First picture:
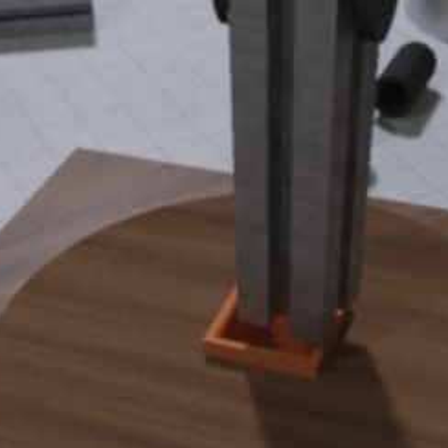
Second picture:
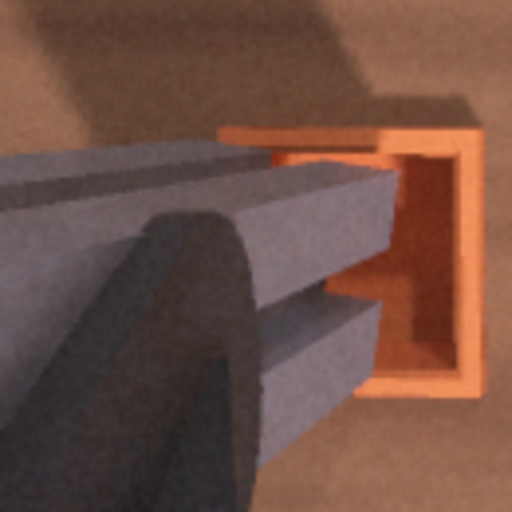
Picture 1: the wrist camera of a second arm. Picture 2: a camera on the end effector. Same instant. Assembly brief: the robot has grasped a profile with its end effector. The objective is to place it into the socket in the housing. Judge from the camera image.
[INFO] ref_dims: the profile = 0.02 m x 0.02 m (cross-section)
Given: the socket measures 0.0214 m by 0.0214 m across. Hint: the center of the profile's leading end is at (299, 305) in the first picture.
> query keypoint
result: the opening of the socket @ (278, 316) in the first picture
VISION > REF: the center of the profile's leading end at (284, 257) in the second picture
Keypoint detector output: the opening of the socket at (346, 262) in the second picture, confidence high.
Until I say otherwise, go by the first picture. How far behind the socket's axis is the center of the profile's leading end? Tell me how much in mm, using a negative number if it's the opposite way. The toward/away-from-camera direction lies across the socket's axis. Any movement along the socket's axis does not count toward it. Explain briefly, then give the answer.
The first picture: leading end at (299, 305), socket at (278, 316)
The second picture: leading end at (284, 257), socket at (346, 262)
Let g be the gap along the axis, d the offset away from the first picture's camera, and s the offset to the right in the first picture
s ≈ 4.6 mm
In the first picture it looks 2.3 mm out along the axis: 0.78 g + 0.63 d - 0.01 s = 2.3
In the second picture it looks -2.9 mm across the axis (down is positive): 0.99 d - 0.12 s = -2.9
Solving: g = 4.9 mm, d = -2.4 mm
So: -2.4

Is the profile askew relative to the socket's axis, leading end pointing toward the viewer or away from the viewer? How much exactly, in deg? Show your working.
If it were straight, the profile would be seen about 52° from end-on
It's seen about 52° from end-on
Its rear end leans 52 - 52 = 0°
So: 0°

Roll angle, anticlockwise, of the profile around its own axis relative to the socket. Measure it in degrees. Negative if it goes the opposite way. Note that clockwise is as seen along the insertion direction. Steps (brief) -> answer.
Across its leading end, its midline runs from (259, 293) to (341, 318)
Matched to the socket, that would run from (256, 297) to (343, 314)
So it's rolled about 8° clockwise
So: -8

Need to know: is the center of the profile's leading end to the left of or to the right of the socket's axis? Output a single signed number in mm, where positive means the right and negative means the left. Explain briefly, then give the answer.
Leading end at (299, 305), socket at (278, 316)
Gap along the axis ≈ 4.9 mm
Pushed straight in, it lands at (299, 323)
Its miss has a component of 20.5 px to the right
Scale that way ≈ 4.45 px/mm
Offset = 20.5 / 4.45 = 4.6 mm
So: 4.6
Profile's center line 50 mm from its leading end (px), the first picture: (304, 90)
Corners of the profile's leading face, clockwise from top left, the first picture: (279, 269), (359, 293), (321, 345), (237, 318)
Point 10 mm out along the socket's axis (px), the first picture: (278, 280)
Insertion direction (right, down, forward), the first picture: [0.05, 0.69, 0.72]
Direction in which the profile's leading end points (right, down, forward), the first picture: [0.05, 0.69, 0.72]
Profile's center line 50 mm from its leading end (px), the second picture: (108, 324)
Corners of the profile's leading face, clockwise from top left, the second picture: (200, 138), (399, 171), (372, 376), (175, 341)
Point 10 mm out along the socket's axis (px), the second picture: (324, 272)
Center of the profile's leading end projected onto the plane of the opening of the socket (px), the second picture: (296, 253)

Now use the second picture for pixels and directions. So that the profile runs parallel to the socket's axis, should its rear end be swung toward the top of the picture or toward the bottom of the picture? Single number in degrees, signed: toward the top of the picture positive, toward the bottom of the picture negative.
0

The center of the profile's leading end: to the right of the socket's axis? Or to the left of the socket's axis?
Left
